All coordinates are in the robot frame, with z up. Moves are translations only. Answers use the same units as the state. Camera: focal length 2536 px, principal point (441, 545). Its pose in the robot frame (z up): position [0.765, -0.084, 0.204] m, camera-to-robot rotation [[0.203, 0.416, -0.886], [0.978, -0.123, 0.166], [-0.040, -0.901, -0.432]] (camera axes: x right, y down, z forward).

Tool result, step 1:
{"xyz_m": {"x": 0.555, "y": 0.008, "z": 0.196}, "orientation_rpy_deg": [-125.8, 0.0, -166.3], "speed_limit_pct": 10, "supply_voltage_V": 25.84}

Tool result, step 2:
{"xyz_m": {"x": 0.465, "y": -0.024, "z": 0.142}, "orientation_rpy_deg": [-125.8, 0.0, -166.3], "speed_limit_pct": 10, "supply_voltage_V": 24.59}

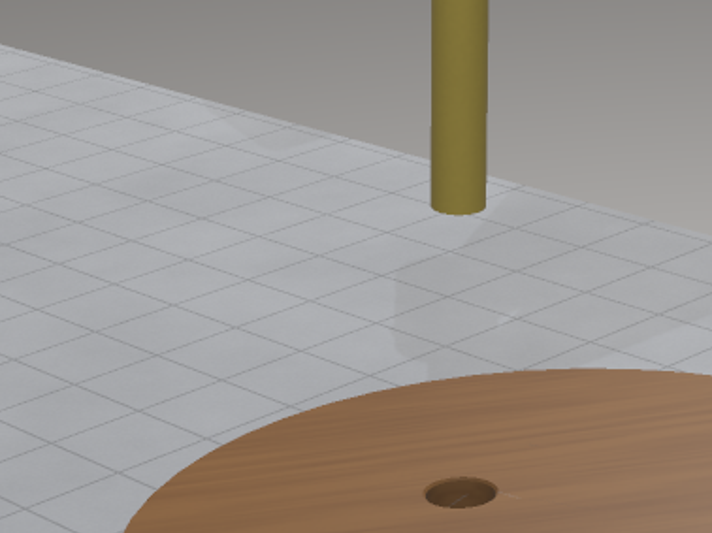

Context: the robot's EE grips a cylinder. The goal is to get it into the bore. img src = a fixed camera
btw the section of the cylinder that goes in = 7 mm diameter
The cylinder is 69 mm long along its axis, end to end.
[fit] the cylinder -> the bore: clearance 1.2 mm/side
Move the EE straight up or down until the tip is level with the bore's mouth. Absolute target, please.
{"x": 0.465, "y": -0.024, "z": 0.102}
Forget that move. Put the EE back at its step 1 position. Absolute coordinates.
{"x": 0.555, "y": 0.008, "z": 0.196}
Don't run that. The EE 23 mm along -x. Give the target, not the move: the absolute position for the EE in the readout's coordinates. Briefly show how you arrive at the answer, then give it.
Now at {"x": 0.465, "y": -0.024, "z": 0.142}
Move by {"x": -0.023, "y": 0.000, "z": 0.000}
x: 0.465 - 0.023 = 0.442
y: -0.024 + 0.000 = -0.024
z: 0.142 + 0.000 = 0.142
=> {"x": 0.442, "y": -0.024, "z": 0.142}
